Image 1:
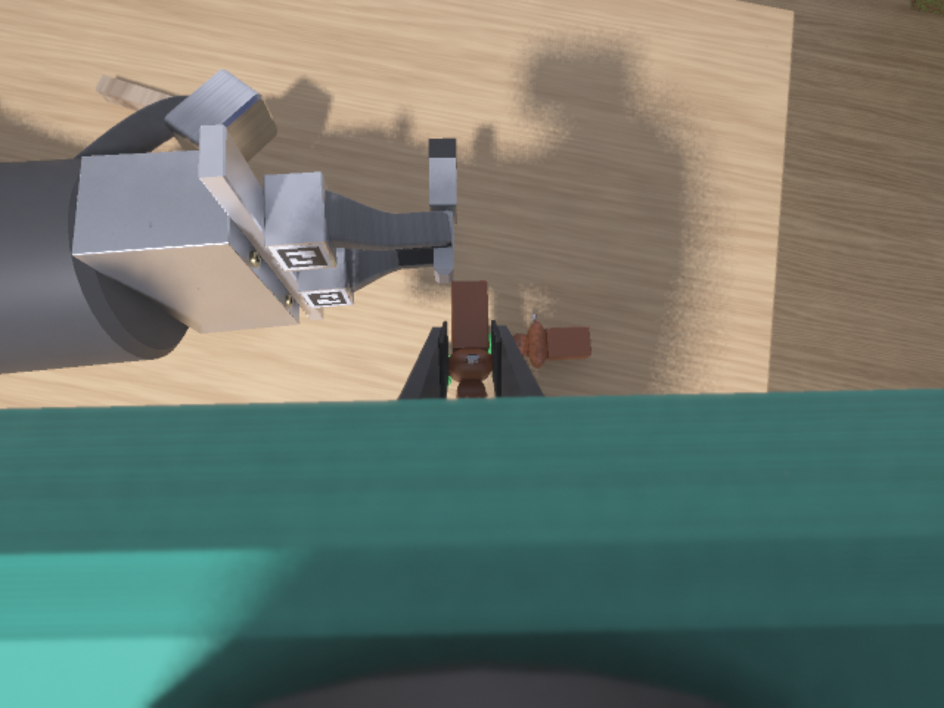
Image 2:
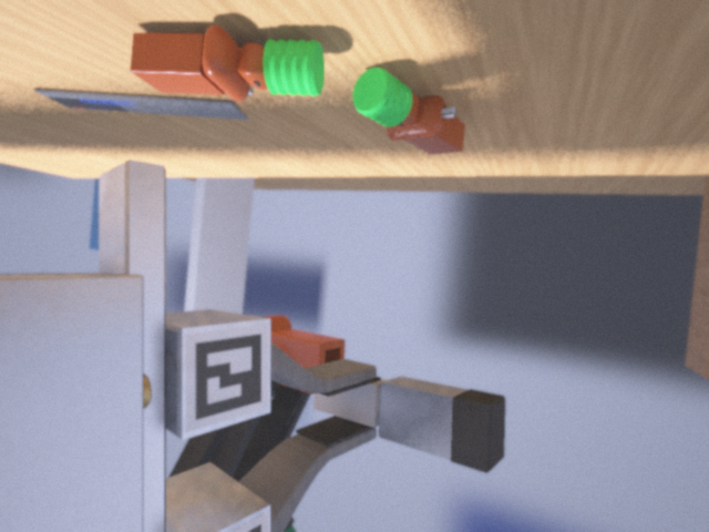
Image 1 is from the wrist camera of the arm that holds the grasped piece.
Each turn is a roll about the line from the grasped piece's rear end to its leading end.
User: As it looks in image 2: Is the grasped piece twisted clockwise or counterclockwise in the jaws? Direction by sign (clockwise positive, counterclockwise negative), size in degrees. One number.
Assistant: -3
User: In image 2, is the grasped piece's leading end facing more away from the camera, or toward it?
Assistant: toward
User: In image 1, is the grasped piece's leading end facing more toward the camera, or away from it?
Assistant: away
